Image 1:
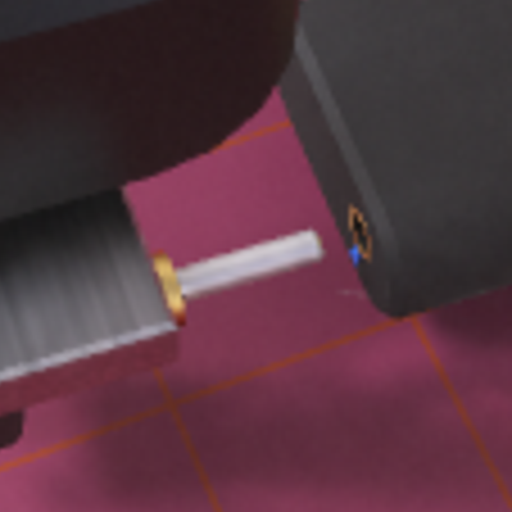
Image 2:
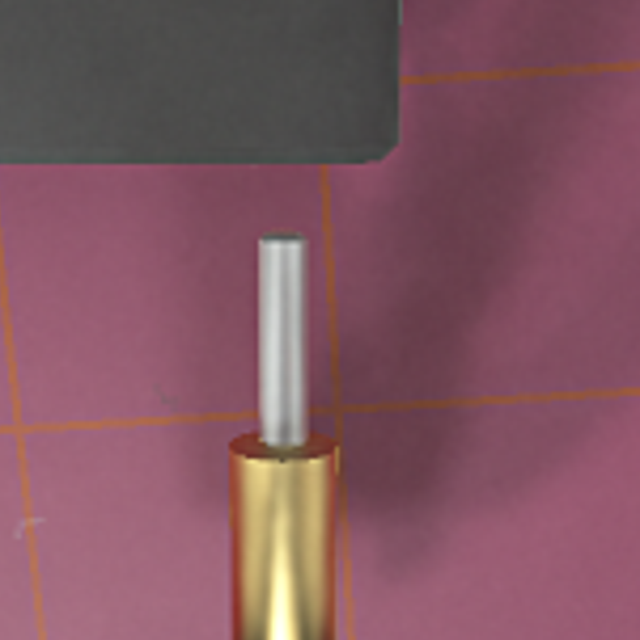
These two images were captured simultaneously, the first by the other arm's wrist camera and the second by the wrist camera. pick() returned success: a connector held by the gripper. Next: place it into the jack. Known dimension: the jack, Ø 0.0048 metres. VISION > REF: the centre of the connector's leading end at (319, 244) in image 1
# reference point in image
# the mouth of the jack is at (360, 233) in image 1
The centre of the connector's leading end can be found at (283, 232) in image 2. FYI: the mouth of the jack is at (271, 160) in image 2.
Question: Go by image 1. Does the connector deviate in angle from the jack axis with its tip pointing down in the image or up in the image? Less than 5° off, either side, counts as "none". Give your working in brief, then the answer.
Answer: Tip at (319, 244)
10 mm back along its center line: (238, 268)
If it were straight, that would be at (238, 268)
The difference has a component of 0.0 px down in the image
At about 8.67 px/mm, that's 0.0 / 8.67 = 0.0 mm
Its tail end leans asin(0.0 / 10) = 0° that way
=> none

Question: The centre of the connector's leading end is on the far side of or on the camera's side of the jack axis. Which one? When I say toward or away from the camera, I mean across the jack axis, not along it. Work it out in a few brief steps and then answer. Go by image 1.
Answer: Image 1: tip at (319, 244), jack at (360, 233)
Image 2: tip at (283, 232), jack at (271, 160)
Let g be the gap along the axis, d the offset away from image 1's camera, and s the offset downward in image 1
s ≈ -0.1 mm
In image 1 it looks 5.0 mm out along the axis: 0.97 g + 0.24 d = 5.0
In image 2 it looks 1.0 mm across the axis (right is positive): -0.46 d + 0.89 s = 1.0
Solving: g = 5.7 mm, d = -2.4 mm
=> Camera's side
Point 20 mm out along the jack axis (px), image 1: (200, 280)
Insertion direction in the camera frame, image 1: [0.94, -0.26, 0.20]
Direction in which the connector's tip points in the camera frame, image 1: [0.94, -0.26, 0.20]
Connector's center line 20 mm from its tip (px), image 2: (283, 467)
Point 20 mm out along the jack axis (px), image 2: (272, 395)
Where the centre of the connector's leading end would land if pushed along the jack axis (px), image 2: (283, 161)
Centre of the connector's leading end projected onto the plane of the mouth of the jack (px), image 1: (364, 230)
